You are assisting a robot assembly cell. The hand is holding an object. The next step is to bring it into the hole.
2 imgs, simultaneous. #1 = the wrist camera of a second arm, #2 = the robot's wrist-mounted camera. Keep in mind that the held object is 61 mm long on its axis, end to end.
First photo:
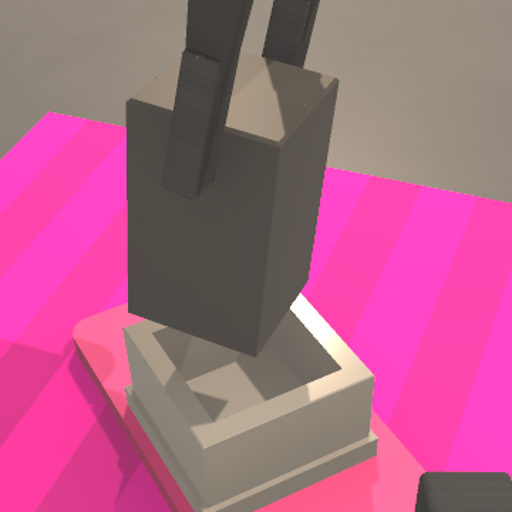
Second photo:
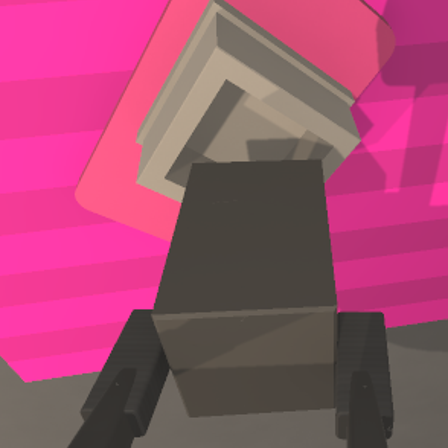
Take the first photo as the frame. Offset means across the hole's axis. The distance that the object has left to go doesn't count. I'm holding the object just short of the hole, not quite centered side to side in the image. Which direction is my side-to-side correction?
Rightward.
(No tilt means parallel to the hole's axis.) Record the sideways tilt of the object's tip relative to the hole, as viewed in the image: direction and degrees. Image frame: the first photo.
Left, 6°
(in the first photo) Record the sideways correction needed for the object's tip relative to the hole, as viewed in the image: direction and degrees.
Right, 6°
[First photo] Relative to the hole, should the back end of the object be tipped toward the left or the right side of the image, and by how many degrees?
Toward the left side, 6 degrees
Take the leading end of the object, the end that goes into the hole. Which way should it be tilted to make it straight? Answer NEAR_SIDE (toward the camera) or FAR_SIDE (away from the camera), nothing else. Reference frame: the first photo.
FAR_SIDE
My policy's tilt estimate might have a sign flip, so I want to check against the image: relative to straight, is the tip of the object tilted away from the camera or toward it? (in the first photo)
The tip is tilted toward the camera.
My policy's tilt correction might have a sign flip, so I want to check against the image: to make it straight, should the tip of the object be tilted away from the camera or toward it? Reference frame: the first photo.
The tip should be tilted away from the camera.
